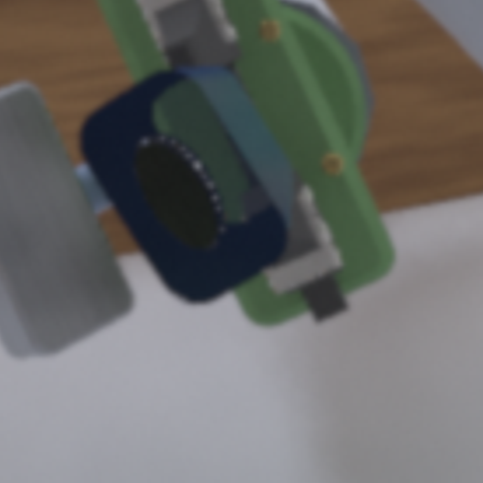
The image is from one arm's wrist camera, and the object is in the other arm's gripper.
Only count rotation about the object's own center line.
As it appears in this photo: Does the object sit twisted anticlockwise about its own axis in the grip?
yes
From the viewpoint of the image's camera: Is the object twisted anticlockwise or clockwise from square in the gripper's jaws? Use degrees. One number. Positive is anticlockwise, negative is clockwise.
7
